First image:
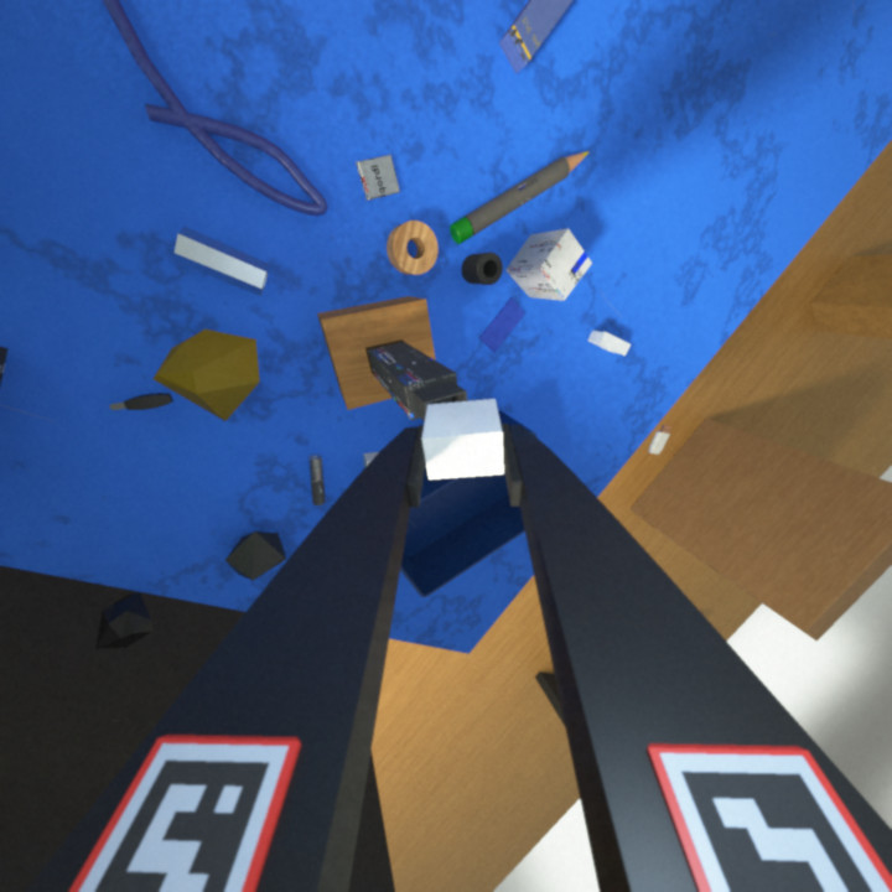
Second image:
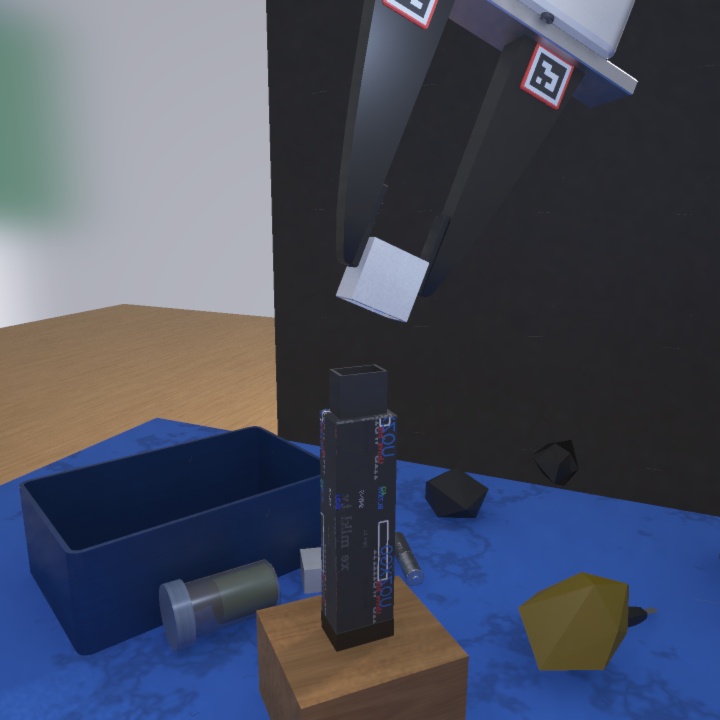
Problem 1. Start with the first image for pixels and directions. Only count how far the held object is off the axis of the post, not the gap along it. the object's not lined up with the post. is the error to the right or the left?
to the left
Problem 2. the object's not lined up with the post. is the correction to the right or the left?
to the right
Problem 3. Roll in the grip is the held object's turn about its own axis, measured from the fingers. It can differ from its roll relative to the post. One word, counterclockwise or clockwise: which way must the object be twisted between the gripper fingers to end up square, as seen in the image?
clockwise
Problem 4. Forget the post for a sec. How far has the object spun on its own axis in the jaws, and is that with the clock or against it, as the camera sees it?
4.0 degrees against the clock
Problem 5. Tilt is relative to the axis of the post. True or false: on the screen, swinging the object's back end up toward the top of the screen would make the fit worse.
False
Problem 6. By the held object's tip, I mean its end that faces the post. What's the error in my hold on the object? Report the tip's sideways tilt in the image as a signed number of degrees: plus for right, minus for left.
23.3°
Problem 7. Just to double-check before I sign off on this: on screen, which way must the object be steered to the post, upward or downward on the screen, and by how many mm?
Downward, 3.9 mm
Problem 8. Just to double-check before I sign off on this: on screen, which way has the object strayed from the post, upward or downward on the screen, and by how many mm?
Upward, 3.9 mm
